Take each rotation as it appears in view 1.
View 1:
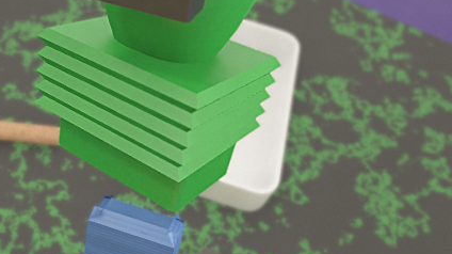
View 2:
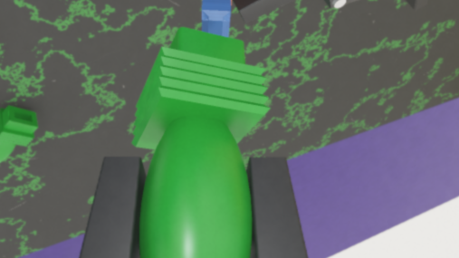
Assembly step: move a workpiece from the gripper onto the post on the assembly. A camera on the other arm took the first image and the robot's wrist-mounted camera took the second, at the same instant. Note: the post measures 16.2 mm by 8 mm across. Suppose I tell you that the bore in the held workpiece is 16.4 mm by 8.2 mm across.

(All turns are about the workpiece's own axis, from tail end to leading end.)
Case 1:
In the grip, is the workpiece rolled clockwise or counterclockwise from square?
Clockwise
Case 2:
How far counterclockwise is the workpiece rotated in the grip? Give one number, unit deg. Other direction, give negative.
-19
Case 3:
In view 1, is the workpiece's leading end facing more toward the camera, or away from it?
Away
